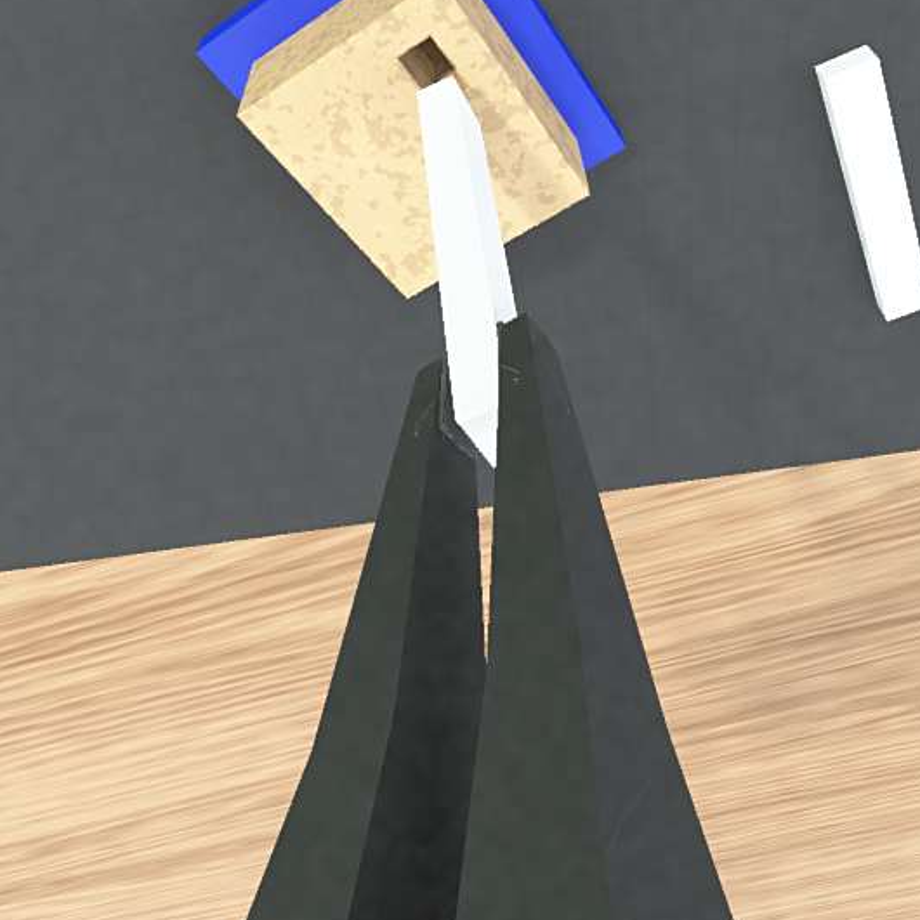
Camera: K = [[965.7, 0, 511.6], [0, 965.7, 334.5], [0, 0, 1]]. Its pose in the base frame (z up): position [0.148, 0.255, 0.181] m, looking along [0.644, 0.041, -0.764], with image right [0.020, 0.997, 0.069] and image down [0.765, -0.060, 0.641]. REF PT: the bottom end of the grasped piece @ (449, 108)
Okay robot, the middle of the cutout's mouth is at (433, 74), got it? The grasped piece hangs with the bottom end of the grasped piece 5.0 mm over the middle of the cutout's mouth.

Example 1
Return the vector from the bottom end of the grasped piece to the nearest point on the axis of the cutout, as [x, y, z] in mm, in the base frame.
[-3.8, -2.3, 0.0]

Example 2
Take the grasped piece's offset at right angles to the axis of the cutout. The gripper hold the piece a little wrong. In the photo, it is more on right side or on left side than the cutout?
Right side

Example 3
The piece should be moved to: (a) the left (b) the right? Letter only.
a

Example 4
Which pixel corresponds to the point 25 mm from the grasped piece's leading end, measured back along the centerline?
(463, 200)

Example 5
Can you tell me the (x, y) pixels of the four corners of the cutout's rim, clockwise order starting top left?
(397, 59), (430, 37), (468, 88), (435, 109)

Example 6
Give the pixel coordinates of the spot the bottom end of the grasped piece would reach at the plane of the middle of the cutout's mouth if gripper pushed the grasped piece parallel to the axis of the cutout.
(448, 94)

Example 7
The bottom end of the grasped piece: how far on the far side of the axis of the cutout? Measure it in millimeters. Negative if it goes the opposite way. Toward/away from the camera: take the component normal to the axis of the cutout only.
+3.7

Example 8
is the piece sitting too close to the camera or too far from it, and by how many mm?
too far from the camera, 3.7 mm

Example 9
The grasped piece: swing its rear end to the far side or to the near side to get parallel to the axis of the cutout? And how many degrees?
Near side, 6 degrees

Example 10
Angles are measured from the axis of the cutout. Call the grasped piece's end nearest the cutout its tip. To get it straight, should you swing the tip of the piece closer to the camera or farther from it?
farther

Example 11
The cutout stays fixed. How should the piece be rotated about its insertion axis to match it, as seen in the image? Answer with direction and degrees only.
counterclockwise 9 degrees

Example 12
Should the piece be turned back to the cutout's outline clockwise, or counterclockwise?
counterclockwise

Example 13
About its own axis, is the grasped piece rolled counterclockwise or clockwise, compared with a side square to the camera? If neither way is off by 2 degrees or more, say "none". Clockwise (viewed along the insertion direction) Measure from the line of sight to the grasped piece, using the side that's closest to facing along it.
Counterclockwise

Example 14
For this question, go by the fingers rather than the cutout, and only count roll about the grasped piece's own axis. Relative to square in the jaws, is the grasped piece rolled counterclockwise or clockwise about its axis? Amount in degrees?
Clockwise, 9 degrees

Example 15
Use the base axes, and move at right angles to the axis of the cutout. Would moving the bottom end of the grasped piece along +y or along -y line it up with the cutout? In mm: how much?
-y, 2.3 mm
